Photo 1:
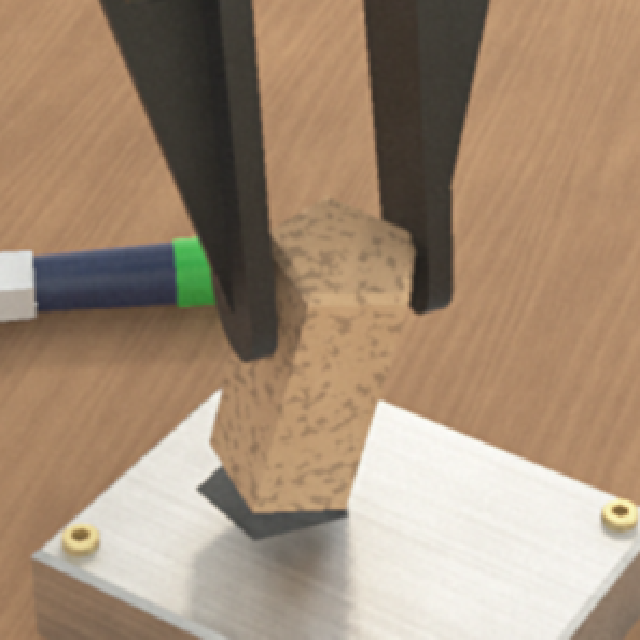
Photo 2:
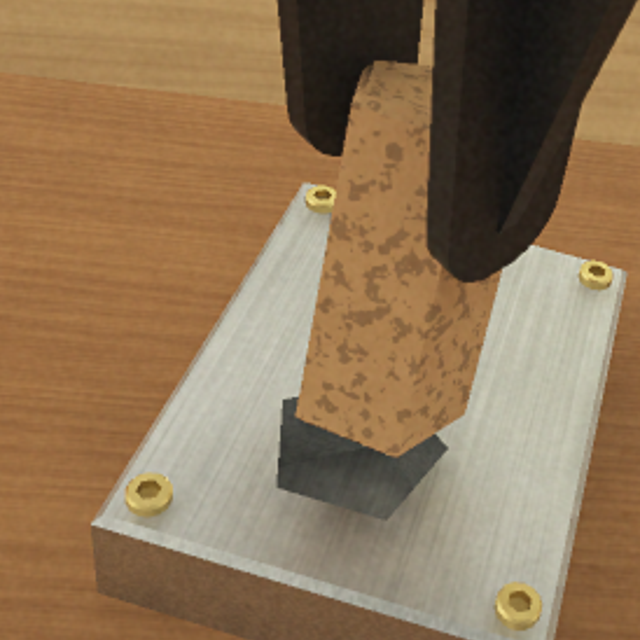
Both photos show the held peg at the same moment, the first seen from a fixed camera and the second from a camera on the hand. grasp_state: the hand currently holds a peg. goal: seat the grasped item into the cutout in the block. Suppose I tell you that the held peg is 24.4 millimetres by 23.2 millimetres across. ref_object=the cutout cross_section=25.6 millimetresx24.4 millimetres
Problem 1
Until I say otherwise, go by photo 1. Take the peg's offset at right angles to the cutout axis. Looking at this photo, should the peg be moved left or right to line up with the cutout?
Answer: It should be moved left.

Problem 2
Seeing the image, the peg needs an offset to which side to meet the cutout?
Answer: The left

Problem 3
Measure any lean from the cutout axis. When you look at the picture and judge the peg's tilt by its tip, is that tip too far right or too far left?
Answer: The tip is too far left.

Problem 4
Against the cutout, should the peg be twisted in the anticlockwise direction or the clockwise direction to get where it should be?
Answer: anticlockwise

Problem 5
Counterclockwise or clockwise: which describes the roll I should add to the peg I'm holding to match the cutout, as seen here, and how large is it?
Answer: Counterclockwise, 8°.

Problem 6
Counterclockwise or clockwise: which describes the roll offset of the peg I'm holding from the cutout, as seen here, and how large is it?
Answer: Clockwise, 8°.

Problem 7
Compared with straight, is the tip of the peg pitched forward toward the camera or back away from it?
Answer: The tip is pitched back away from the camera.

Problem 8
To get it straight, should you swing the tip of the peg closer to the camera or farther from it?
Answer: closer

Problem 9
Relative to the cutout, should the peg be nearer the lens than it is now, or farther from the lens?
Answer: Farther
